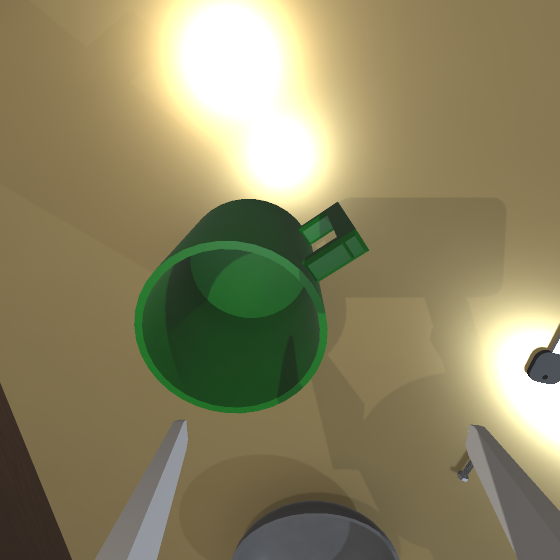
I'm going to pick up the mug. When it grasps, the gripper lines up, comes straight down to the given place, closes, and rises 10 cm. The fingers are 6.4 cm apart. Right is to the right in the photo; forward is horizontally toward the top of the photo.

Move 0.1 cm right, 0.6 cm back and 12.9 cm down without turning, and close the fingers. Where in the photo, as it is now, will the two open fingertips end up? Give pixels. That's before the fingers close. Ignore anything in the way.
[245, 268] and [366, 269]

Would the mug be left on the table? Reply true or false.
false
